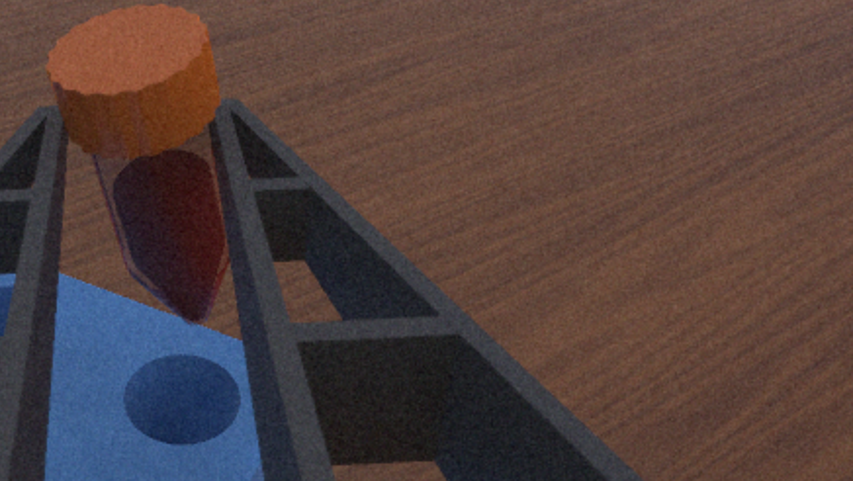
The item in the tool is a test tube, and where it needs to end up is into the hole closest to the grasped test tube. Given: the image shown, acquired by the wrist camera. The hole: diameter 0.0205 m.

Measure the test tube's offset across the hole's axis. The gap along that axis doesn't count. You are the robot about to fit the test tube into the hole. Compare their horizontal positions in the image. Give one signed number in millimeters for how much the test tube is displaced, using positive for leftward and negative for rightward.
-3 mm
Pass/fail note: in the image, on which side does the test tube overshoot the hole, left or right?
Right
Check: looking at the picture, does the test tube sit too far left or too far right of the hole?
Too far right
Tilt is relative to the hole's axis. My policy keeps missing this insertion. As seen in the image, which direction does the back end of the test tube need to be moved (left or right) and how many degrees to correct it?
Right, 10 degrees
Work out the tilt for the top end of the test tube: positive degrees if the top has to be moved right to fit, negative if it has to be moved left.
+10°
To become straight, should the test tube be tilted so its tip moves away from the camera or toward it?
It should be tilted so its tip moves toward the camera.
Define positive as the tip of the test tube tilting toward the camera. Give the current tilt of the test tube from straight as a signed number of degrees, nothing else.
-6
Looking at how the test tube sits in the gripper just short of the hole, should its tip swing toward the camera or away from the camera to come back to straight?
Its tip should swing 6° toward the camera.
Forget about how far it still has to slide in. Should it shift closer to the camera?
Yes
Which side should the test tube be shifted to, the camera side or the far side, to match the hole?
The camera side, 8 mm.
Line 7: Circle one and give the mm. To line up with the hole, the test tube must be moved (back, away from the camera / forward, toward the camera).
Forward, toward the camera, 8 mm
